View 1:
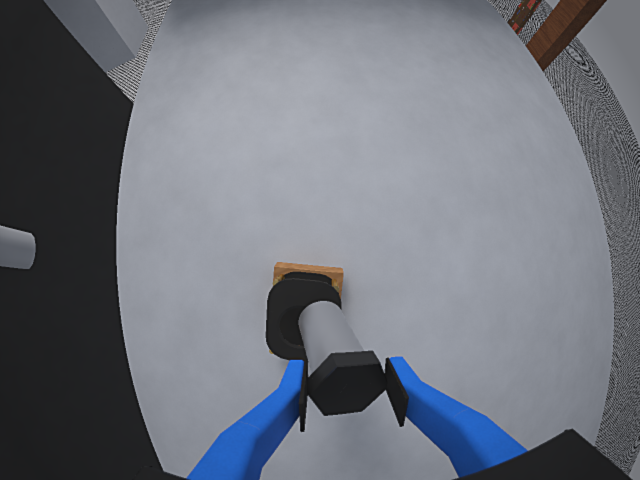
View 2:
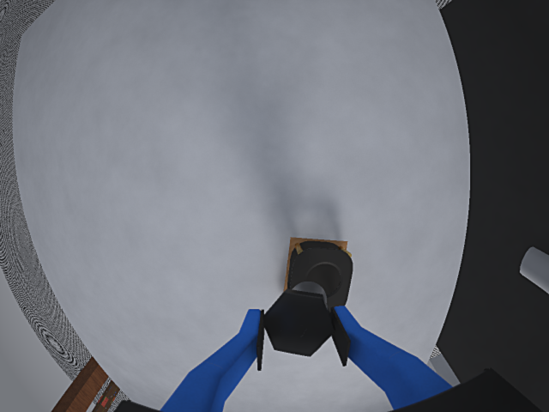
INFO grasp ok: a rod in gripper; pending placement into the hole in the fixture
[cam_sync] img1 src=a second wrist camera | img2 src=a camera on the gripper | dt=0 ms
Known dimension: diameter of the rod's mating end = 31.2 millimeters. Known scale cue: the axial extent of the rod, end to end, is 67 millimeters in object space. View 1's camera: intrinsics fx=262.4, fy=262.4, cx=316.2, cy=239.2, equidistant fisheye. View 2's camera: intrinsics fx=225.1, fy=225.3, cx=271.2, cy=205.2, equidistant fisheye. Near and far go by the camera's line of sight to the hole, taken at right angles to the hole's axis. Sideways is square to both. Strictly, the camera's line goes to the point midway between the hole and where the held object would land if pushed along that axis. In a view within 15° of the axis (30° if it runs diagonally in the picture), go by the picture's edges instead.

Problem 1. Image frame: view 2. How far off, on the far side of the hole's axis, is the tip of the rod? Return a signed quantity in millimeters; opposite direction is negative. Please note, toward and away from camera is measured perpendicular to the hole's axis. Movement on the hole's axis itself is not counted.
4
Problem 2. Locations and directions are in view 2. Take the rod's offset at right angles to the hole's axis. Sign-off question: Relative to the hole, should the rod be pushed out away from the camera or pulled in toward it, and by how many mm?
In toward the camera, 4 mm
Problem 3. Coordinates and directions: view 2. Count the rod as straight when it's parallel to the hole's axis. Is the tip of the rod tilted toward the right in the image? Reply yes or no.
yes
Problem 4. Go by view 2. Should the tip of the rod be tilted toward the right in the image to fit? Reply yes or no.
no
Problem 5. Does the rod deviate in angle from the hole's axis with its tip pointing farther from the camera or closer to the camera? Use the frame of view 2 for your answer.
farther
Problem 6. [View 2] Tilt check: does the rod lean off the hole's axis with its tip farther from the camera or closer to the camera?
farther
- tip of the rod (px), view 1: (321, 320)
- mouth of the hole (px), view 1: (300, 327)
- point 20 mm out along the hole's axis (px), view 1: (297, 338)
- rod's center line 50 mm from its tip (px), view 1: (341, 369)
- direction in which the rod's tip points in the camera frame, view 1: [-0.20, -0.26, 0.95]
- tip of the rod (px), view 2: (307, 299)
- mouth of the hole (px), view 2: (323, 280)
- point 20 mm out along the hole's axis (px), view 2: (328, 289)
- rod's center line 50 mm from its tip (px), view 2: (301, 316)
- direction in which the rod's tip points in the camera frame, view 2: [0.24, 0.18, 0.95]
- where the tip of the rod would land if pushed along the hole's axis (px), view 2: (305, 292)
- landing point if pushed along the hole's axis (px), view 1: (321, 314)
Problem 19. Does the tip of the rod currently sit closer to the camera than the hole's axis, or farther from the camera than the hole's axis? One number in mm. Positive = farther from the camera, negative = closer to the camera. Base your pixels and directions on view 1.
-13
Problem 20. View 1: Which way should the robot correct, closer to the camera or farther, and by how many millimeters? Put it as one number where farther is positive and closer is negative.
+13 mm
